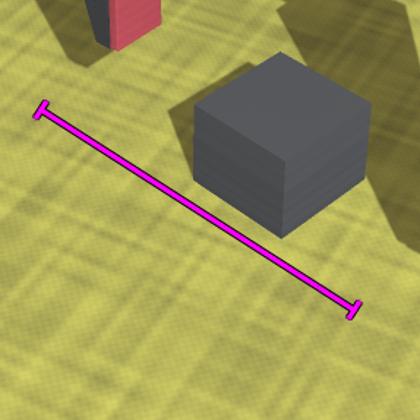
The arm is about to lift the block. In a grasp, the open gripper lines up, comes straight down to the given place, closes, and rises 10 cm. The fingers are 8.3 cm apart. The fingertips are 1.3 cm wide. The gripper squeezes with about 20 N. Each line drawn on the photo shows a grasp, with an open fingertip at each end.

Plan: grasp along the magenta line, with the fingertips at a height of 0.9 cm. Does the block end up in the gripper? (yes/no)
no
